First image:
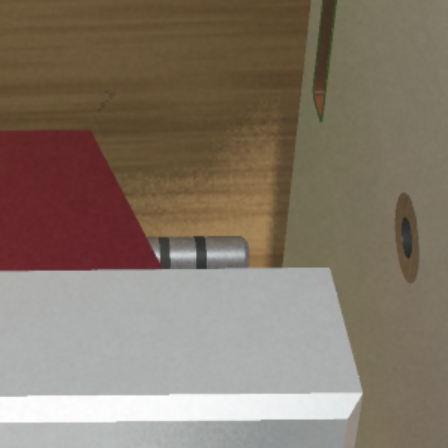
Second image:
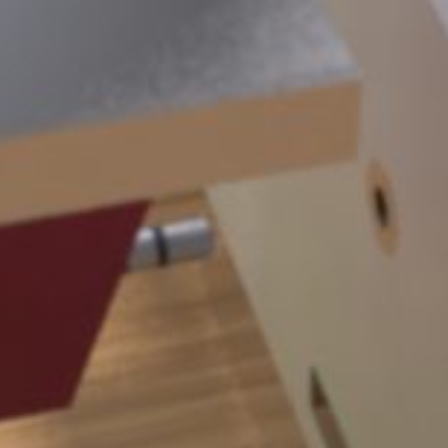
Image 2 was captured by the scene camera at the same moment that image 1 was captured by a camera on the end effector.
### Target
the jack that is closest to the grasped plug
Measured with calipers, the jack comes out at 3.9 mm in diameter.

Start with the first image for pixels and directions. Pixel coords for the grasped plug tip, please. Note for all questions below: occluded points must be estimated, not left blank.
(247, 254)
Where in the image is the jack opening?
(407, 237)
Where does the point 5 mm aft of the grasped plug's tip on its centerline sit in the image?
(196, 255)
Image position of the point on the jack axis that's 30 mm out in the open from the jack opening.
(100, 241)
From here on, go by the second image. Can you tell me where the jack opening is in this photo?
(381, 207)
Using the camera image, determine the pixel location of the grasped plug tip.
(211, 237)
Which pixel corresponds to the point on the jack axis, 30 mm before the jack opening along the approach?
(44, 269)
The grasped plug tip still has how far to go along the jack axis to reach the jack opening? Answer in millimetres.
16 mm
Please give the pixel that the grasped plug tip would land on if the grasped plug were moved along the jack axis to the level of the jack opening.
(385, 205)
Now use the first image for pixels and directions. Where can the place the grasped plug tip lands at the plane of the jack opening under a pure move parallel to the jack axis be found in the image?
(408, 252)
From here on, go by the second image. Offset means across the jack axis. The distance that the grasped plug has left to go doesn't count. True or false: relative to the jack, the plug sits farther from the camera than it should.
False
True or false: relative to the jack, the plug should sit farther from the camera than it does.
True
